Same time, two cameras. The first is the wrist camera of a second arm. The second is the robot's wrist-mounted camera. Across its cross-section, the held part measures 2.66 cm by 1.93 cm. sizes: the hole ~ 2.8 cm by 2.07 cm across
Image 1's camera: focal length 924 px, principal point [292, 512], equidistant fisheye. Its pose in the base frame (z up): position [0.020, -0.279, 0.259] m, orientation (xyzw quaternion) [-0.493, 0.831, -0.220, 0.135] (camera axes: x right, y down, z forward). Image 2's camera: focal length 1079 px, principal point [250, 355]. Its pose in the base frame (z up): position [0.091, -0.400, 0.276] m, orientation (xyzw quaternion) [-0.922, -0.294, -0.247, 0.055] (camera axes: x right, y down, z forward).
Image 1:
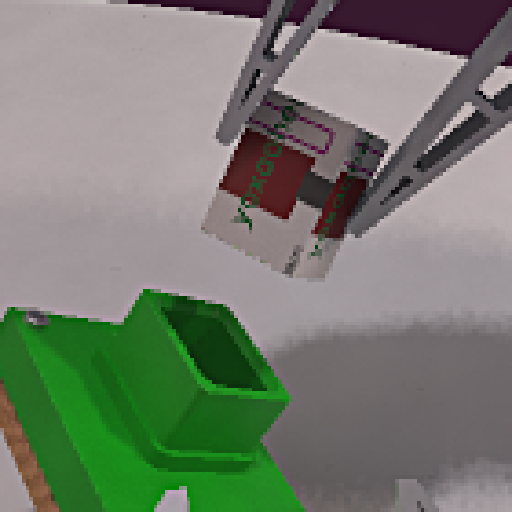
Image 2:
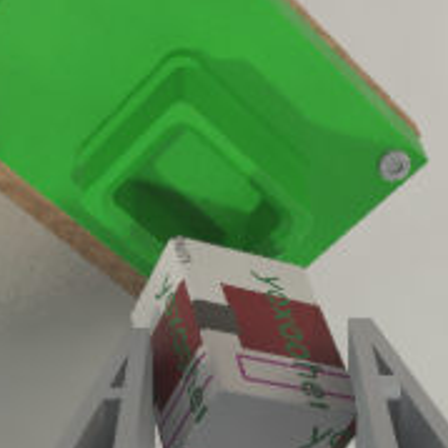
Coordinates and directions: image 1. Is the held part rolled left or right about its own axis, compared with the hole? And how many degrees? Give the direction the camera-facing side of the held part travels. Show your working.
Across its leading end, its midline runs from [218, 231] to [309, 279]
Matched to the hole, that would run from [230, 233] to [297, 277]
So it's rolled about 20° right
=> Right, 20 degrees
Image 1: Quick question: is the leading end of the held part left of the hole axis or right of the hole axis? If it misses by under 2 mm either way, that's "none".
Left
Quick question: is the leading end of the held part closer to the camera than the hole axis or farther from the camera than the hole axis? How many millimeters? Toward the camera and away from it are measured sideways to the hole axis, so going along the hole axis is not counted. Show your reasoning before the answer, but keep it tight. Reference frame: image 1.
Image 1: leading end at [262, 254], hole at [217, 343]
Image 2: leading end at [218, 293], hole at [198, 213]
Let g be the gap along the axis, d the offset away from image 1's camera, and s the offset to the right in image 1
s ≈ -3.4 mm
In image 1 it looks 23.0 mm out along the axis: 0.9 g + 0.43 d = 23.0
In image 2 it looks 13.9 mm out along the axis: 0.45 g + 0.89 d - 0.02 s = 13.9
Solving: g = 23.9 mm, d = 3.5 mm
=> Farther, 3.5 mm
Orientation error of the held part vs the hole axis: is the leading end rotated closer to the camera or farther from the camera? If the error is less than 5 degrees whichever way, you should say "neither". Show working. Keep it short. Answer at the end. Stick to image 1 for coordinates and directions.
If it were straight, the held part would be seen about 70° from end-on
It's seen about 81° from end-on
Its tail end leans 81 - 70 = 11° farther from the camera, so its leading end points closer to the camera
=> Closer
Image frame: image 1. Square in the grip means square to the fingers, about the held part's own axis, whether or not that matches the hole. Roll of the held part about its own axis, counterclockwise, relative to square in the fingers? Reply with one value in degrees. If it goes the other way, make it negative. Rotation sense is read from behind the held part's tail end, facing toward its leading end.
-29
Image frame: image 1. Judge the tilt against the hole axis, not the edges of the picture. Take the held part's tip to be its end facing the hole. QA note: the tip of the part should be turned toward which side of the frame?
Left
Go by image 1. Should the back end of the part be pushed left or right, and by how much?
Right, 11°
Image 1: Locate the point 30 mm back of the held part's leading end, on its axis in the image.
[316, 137]
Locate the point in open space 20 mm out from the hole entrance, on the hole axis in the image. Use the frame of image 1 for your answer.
[262, 280]
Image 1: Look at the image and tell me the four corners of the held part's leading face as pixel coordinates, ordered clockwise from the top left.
[197, 228], [238, 234], [326, 280], [290, 278]
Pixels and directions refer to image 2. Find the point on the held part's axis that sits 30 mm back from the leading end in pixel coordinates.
[259, 417]
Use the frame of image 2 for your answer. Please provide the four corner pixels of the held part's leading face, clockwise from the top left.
[171, 233], [308, 267], [259, 345], [128, 318]
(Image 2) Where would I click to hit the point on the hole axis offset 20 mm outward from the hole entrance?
[198, 264]
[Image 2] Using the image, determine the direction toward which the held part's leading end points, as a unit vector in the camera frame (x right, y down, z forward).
[-0.23, -0.69, 0.69]
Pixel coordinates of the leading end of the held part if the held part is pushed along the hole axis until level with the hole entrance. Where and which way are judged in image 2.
[215, 229]
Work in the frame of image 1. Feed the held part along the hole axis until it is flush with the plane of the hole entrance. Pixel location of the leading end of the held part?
[209, 330]
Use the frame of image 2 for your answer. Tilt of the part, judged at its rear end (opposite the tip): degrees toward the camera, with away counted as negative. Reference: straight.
-11°
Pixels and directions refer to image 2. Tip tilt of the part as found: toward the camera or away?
As found, the tip is tilted 11° toward the camera.
